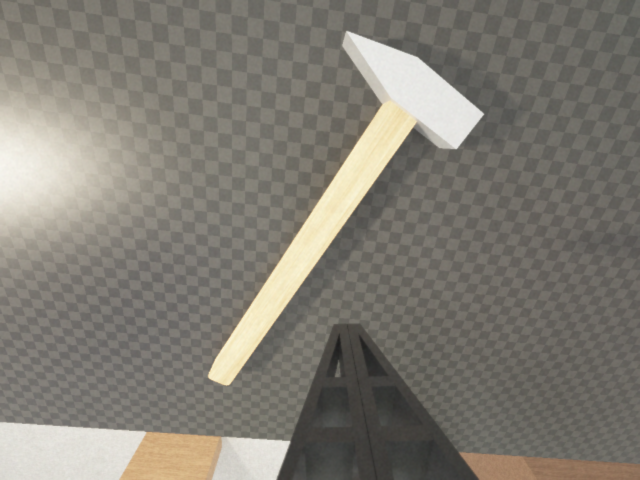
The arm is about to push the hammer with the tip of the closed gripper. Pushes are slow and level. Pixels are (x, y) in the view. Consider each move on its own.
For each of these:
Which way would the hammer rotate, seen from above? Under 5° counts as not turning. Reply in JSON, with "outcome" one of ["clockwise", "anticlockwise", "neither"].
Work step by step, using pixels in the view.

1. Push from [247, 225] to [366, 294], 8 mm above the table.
Center of mass: [392, 130]
Looking along the push, its line passes 96 mm right of the center of mass.
Pushing on the right turns it counterclockwise.
Answer: {"outcome": "anticlockwise"}

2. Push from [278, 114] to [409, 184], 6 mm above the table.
Center of mass: [392, 130]
Looking along the push, its line passes 21 mm right of the center of mass.
Pushing on the right turns it counterclockwise.
Answer: {"outcome": "anticlockwise"}
